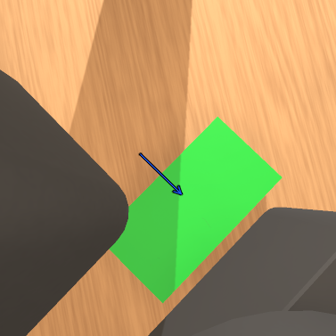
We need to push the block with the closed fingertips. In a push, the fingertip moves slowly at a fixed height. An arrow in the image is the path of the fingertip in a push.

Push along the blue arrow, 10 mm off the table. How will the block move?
It slides along with almost no turn.
